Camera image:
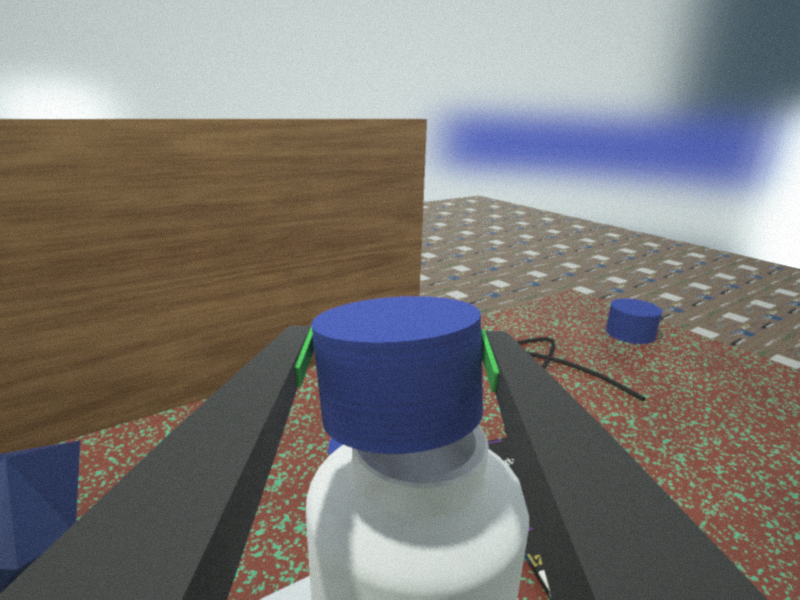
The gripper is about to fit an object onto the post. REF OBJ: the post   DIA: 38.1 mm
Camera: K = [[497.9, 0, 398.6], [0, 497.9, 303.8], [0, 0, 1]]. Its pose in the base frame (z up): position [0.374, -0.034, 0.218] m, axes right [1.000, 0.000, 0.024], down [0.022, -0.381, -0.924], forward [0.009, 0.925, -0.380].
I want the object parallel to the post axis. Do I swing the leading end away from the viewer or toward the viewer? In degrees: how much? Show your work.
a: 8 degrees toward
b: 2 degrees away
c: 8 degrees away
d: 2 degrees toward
Leading end at (402,412)
20 mm back along its center line: (397,340)
If it were straight, that would be at (404,344)
The difference has a component of 5.2 px away from the viewer
At about 1.79 px/mm, that's 5.2 / 1.79 = 2.9 mm
Its back end leans asin(2.9 / 20) = 8° that way, so its leading end points toward the viewer
So: c

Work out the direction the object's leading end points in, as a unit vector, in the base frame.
[0.09, -0.15, -0.99]

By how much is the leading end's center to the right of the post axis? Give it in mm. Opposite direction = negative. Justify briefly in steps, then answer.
Leading end at (402,412), post at (419,437)
Gap along the axis ≈ 10.9 mm
Pushed straight on, it lands at (401,446)
Its miss has a component of 18.2 px to the left
Scale that way ≈ 3.62 px/mm
Offset = 18.2 / 3.62 = 5.0 mm
So: -5.0

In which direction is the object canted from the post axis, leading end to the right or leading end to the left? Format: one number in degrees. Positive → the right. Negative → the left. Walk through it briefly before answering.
Leading end at (402,412)
20 mm back along its center line: (397,340)
If it were straight, that would be at (404,344)
The difference has a component of 7.5 px to the left
At about 3.97 px/mm, that's 7.5 / 3.97 = 1.9 mm
Its back end leans asin(1.9 / 20) = 5° that way, so its leading end points to the right
So: 5

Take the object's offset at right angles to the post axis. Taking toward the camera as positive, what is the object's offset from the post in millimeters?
4.3 mm

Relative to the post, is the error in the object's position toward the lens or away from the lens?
Toward the lens

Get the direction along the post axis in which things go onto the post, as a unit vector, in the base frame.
[0.00, 0.00, -1.00]

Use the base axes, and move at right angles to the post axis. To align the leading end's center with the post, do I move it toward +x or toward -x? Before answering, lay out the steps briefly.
Move to the right ≈ 5.0 mm, along [1.00, -0.05, 0.00]
Move away from the viewer ≈ 4.3 mm, along [0.05, 1.00, 0.00]
x: 5.0 × 1.0 + 4.3 × 0.05 = 5.2 mm
So: +x

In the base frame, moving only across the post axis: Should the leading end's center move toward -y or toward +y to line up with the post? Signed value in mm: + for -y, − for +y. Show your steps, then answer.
Move to the right ≈ 5.0 mm, along [1.00, -0.05, 0.00]
Move away from the viewer ≈ 4.3 mm, along [0.05, 1.00, 0.00]
y: 5.0 × -0.05 + 4.3 × 1.0 = 4.0 mm
So: -4.0

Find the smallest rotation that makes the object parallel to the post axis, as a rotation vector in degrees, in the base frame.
[9, 5, 0]

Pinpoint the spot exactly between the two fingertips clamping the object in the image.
(397,335)

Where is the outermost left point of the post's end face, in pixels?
(355,433)

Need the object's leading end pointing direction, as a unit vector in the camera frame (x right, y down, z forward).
[0.06, 0.97, 0.24]
